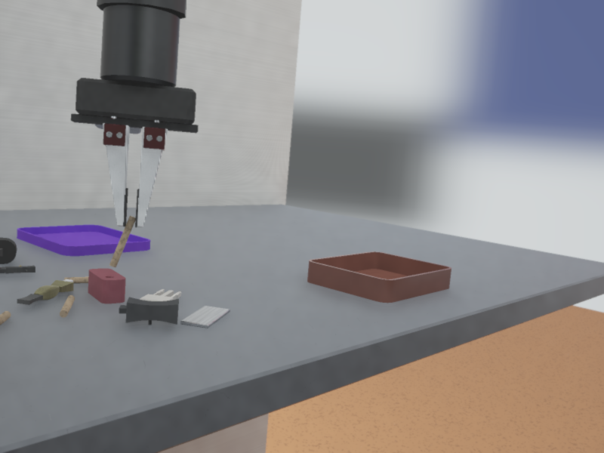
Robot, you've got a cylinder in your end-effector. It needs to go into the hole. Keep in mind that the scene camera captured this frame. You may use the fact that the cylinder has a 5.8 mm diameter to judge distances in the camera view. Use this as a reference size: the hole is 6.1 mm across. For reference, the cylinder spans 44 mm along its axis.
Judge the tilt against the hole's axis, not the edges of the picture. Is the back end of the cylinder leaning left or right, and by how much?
Right, 19.2°

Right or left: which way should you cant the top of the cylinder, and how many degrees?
Left, 19.2 degrees

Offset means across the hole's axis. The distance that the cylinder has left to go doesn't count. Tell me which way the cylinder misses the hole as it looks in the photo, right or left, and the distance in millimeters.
Right, 2.0 millimeters

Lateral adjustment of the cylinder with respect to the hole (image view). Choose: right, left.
Left

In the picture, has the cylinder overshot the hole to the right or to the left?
It has overshot to the right.
